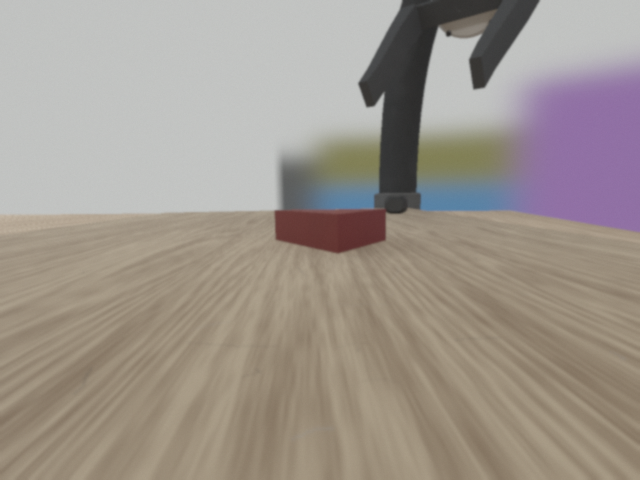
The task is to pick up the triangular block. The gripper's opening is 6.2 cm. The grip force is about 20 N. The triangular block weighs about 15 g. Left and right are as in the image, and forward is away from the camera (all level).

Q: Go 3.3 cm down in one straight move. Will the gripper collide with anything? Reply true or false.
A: false
